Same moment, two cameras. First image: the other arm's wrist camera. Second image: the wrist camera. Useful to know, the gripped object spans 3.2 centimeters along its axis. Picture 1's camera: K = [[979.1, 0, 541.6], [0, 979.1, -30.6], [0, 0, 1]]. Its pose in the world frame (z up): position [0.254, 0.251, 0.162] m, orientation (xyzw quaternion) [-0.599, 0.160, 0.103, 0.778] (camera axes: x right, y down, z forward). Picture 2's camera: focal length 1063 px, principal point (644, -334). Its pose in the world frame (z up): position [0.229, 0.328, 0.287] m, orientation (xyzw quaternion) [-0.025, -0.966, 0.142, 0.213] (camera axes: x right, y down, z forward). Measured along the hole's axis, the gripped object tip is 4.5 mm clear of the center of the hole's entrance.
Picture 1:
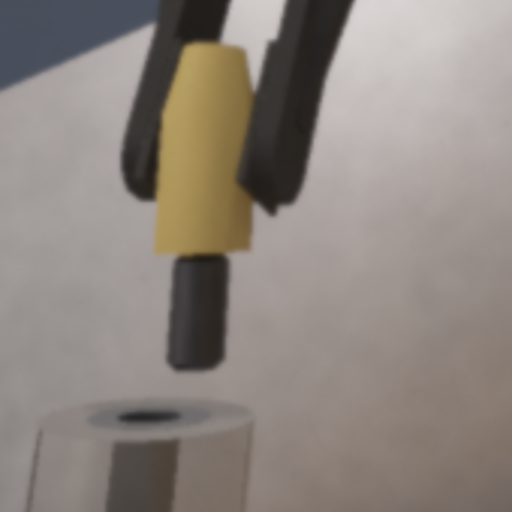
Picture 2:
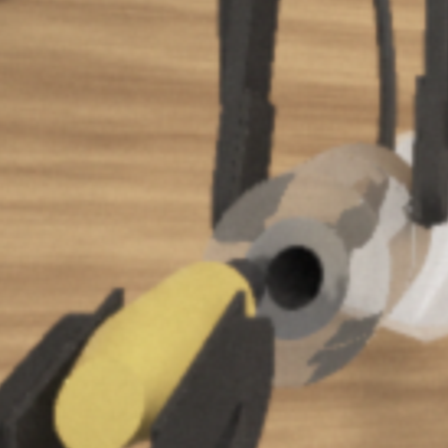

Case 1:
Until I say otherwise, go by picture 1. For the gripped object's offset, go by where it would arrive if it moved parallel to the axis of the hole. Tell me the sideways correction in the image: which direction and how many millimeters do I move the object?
Left, 3.6 mm

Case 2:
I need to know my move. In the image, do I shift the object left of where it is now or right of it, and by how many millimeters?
Left of it, 3.6 mm

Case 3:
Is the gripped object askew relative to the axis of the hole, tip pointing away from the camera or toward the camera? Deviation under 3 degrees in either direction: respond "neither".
neither

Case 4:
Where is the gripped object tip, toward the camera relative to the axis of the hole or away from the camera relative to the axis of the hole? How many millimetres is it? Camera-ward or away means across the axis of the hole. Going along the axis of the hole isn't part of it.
Toward, 1.8 mm

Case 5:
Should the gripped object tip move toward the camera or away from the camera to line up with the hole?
Away

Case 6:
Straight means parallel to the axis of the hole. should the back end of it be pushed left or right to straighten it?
right

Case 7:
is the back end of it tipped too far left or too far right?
left
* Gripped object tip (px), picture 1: (195, 369)
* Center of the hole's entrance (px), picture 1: (150, 417)
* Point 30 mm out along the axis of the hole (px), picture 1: (186, 106)
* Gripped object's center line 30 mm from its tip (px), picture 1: (214, 63)
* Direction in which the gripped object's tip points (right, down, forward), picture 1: [0.02, 0.97, -0.24]
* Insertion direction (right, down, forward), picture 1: [-0.03, 0.97, -0.24]
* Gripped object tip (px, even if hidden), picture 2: (239, 286)
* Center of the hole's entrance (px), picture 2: (294, 277)
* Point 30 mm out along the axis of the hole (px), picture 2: (171, 378)
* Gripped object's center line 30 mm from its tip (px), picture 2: (110, 398)
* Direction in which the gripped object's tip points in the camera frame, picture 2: [-0.05, 0.29, 0.96]
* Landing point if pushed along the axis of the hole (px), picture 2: (255, 275)
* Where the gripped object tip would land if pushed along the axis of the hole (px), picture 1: (189, 419)

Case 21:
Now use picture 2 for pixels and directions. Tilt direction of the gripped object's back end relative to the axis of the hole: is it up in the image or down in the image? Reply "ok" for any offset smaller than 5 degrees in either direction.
ok
